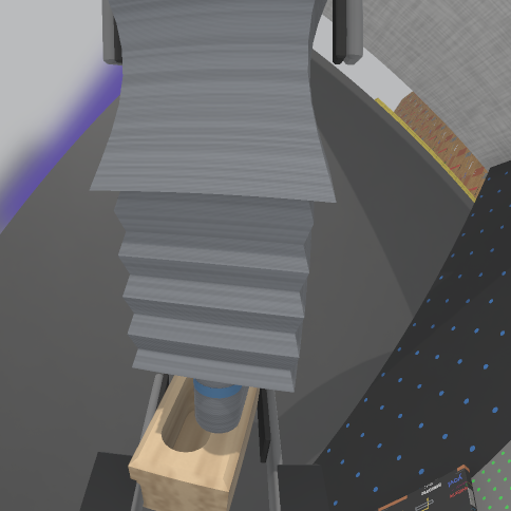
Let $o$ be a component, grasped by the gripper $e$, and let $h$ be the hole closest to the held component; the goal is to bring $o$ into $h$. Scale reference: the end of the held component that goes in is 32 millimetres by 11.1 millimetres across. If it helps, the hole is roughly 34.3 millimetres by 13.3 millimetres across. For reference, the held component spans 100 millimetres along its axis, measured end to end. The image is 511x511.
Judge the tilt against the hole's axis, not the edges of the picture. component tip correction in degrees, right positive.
-2

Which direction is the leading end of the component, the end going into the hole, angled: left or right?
right

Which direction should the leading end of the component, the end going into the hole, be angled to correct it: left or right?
left

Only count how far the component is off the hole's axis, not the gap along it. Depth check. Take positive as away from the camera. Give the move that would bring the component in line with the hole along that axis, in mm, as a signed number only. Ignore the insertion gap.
+5.2

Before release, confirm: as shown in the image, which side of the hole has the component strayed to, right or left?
Right

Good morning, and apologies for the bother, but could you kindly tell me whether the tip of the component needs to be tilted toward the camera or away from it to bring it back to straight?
Away

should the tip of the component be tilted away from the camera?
yes

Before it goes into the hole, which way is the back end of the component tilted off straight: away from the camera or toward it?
The back end is tilted 4° away from the camera.
